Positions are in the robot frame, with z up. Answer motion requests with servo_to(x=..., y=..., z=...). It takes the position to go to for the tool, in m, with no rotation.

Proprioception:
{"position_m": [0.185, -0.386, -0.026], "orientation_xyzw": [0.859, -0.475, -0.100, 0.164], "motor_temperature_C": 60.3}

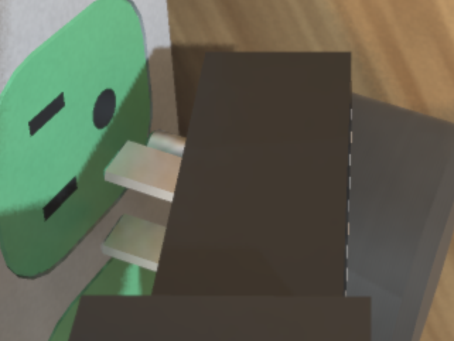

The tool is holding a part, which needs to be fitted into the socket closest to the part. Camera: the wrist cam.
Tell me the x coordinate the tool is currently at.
0.185
